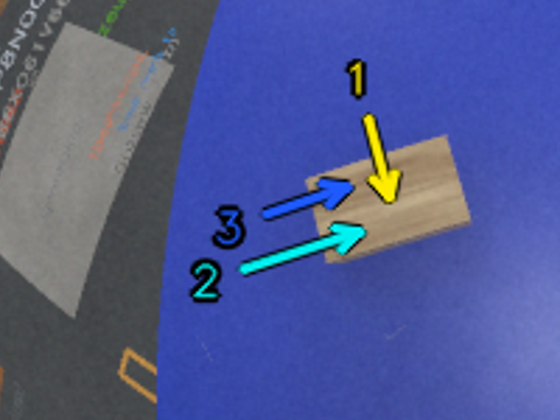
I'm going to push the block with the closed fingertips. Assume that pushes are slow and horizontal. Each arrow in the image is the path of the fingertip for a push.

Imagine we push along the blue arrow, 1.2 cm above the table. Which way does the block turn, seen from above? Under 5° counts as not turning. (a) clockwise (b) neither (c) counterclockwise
a

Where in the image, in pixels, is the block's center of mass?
[390, 202]

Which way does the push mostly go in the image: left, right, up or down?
right

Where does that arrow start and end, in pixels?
From [266, 214] to [346, 187]
